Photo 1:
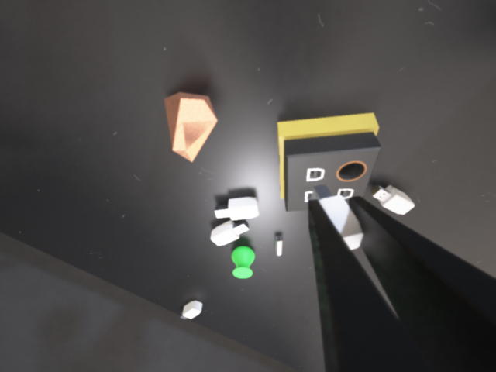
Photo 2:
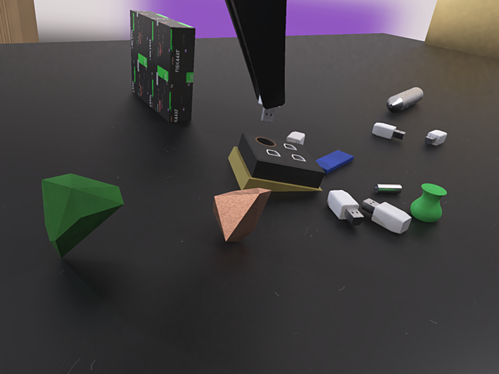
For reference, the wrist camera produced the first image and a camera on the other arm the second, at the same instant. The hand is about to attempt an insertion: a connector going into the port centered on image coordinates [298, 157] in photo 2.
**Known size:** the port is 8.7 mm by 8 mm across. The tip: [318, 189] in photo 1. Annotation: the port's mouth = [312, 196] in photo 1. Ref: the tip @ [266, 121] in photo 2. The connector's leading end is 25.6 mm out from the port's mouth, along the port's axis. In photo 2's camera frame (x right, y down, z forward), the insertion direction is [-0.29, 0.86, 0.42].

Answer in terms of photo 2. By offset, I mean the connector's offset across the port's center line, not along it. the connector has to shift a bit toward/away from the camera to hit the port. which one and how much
away, 19.3 mm
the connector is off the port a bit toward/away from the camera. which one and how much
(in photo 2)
toward, 19.3 mm
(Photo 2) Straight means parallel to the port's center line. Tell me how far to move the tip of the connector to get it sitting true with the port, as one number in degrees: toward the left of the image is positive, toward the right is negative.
8.5°
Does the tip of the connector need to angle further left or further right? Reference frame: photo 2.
Further left
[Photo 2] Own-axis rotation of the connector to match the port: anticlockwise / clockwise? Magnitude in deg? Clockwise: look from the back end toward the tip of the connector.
0.0°
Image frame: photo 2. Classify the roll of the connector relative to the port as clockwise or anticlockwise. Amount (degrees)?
0.0°
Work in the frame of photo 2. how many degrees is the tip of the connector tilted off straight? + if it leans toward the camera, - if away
+9.0°
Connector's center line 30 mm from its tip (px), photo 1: [345, 234]
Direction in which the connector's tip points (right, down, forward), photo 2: [-0.17, 0.95, 0.27]
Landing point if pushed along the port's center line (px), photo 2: [256, 151]
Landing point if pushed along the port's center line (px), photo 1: [310, 157]
